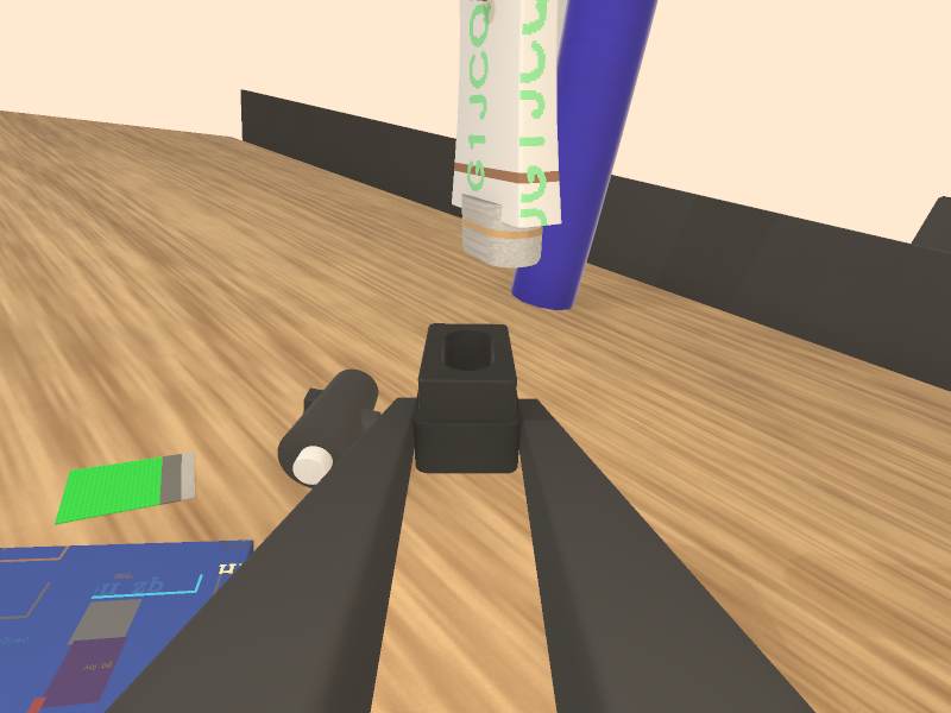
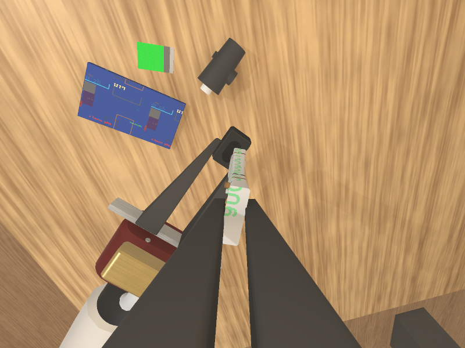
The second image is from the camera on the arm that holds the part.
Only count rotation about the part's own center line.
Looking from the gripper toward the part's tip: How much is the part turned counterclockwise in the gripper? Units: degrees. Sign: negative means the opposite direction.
-9.4

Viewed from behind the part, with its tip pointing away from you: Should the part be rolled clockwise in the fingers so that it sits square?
No
